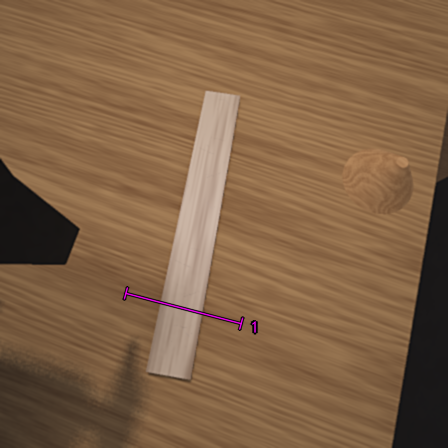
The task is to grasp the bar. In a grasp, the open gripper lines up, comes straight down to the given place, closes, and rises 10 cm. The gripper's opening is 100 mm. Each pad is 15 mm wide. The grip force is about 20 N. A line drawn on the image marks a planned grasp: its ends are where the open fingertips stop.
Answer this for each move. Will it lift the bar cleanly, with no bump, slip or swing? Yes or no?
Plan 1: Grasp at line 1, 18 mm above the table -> No
